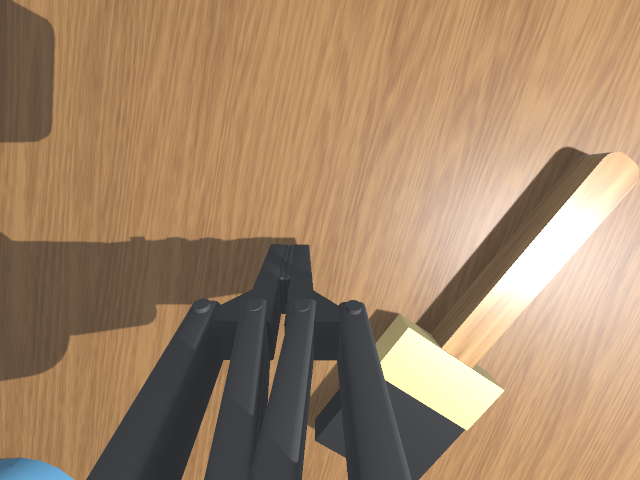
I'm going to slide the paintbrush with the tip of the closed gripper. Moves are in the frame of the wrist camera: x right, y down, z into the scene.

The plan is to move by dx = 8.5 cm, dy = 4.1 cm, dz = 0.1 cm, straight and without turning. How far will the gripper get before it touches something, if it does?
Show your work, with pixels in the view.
Path of the gripper's tip: [290, 261] to [484, 355]
Height above the table: 0.5 cm to 1.3 cm
After 4.6 cm, a finger hits the paintbrush at [405, 332].
Answer: About 4.6 cm

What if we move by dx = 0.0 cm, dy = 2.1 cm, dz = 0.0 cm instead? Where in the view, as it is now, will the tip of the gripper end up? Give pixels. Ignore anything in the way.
[290, 309]

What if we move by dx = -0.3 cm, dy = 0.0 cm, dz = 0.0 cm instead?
[284, 261]
